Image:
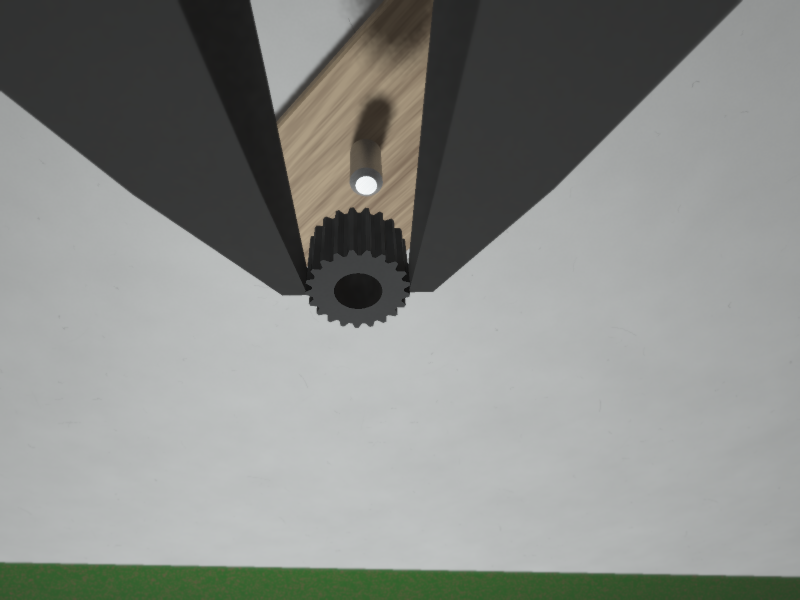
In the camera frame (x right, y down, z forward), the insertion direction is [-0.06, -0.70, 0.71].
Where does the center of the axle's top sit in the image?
(366, 185)
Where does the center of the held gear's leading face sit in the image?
(357, 247)
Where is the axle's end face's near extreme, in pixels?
(366, 176)
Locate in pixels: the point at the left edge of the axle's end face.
(355, 185)
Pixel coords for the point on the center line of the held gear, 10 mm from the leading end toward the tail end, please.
(358, 270)
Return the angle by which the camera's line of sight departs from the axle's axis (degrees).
32
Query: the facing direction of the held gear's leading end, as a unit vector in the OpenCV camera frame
[-0.06, -0.68, 0.73]
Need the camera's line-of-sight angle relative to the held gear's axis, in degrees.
38
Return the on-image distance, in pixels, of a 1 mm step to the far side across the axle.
2.6
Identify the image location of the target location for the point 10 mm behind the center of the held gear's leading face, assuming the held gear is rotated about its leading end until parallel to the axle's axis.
(357, 271)
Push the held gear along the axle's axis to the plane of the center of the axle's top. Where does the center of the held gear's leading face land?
(357, 180)
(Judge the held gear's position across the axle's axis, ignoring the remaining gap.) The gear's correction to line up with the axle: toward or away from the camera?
Away
